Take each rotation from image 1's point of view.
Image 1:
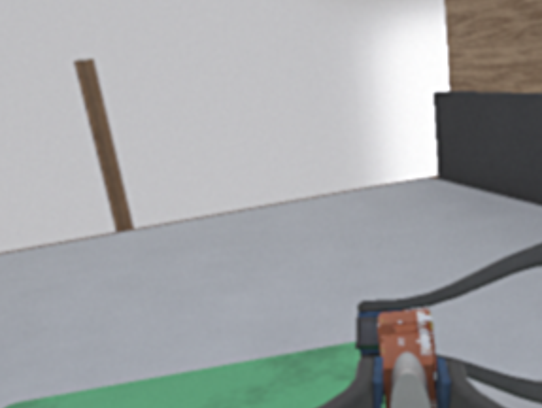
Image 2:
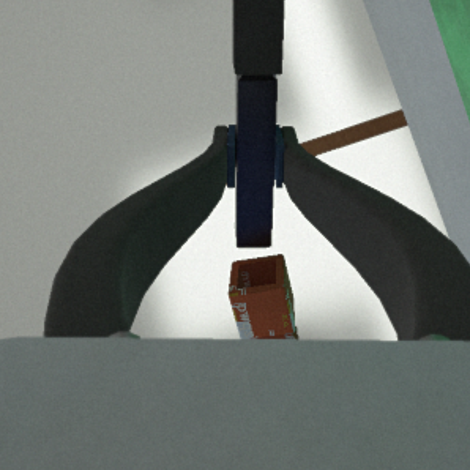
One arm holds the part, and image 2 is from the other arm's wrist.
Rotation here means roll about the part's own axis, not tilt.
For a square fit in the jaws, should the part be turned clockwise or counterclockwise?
Clockwise
